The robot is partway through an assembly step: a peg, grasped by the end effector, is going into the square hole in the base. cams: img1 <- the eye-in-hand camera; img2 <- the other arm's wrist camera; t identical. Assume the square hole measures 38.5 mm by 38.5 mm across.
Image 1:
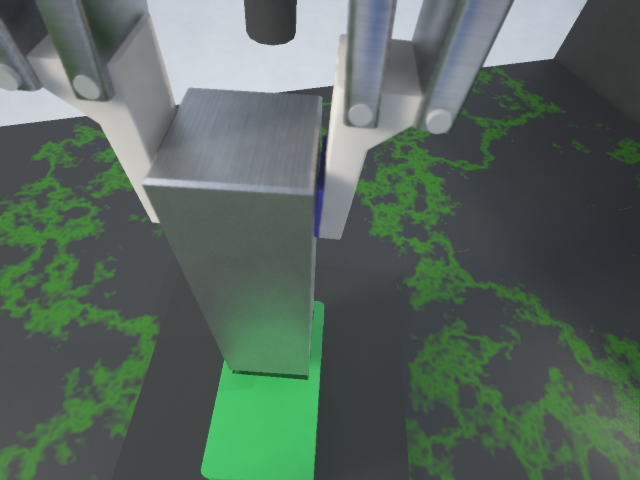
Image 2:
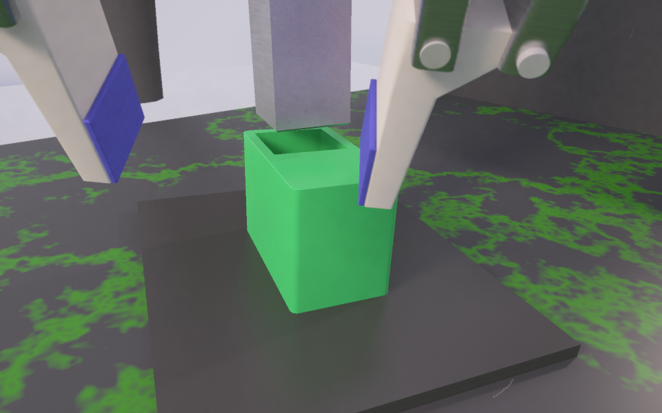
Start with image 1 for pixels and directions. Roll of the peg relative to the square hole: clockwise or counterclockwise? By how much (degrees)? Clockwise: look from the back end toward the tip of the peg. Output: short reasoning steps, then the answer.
Across its tip, its midline runs from (239, 333) to (309, 338)
Matched to the square hole, that would run from (239, 333) to (309, 338)
So it's rolled about 0°
Answer: 0°

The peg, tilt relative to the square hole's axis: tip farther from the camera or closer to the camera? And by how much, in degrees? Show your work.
Tip at (274, 336)
50 mm back along its center line: (266, 285)
If it were straight, that would be at (271, 287)
The difference has a component of 2.1 px farther from the camera
At about 2.2 px/mm, that's 2.1 / 2.2 = 1.0 mm
Its back end leans asin(1.0 / 50) = 1° that way, so its tip points closer to the camera
Answer: Closer, 1°

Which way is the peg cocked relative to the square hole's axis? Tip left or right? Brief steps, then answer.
Tip at (274, 336)
50 mm back along its center line: (266, 285)
If it were straight, that would be at (271, 287)
The difference has a component of 5.2 px left
At about 2.53 px/mm, that's 5.2 / 2.53 = 2.1 mm
Its back end leans asin(2.1 / 50) = 2° that way, so its tip points right
Answer: Right

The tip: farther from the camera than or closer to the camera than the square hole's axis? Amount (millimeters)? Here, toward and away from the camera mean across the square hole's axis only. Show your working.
Image 1: tip at (274, 336), square hole at (275, 340)
Image 2: tip at (301, 119), square hole at (299, 140)
Let g be the gap along the axis, d the offset away from image 1's camera, and s the offset to the right in image 1
s ≈ -0.6 mm
In image 1 it looks 2.0 mm out along the axis: 0.37 g + 0.93 d = 2.0
In image 2 it looks 10.5 mm out along the axis: 0.96 g + 0.25 d + 0.14 s = 10.5
Solving: g = 11.7 mm, d = -2.5 mm
Answer: Closer, 2.5 mm

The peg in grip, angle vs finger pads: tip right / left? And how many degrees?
Right, 2°
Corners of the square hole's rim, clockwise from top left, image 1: (245, 304), (314, 310), (308, 380), (232, 373)
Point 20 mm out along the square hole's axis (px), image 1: (274, 324)
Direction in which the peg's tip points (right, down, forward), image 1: [-0.03, 0.60, 0.80]
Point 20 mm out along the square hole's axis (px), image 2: (300, 102)
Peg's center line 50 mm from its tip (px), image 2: (298, 13)
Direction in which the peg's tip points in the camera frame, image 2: [0.00, 0.91, 0.42]
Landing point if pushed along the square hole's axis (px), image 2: (301, 141)
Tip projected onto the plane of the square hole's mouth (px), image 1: (274, 344)

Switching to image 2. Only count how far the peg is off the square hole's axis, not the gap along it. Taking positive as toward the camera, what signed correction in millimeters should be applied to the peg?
-2.4 mm
